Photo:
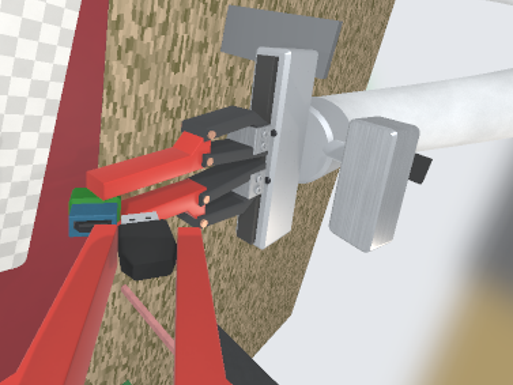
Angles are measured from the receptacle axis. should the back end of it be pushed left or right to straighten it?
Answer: left

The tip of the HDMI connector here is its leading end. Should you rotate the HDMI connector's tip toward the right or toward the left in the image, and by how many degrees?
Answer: Toward the right, 5.8°

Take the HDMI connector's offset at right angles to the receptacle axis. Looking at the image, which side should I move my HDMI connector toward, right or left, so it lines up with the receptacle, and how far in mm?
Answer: Left, 17.8 mm

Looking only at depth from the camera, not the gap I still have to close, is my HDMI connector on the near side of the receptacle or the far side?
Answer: It's on the near side.

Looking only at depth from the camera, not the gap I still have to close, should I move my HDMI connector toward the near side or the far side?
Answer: Toward the far side.
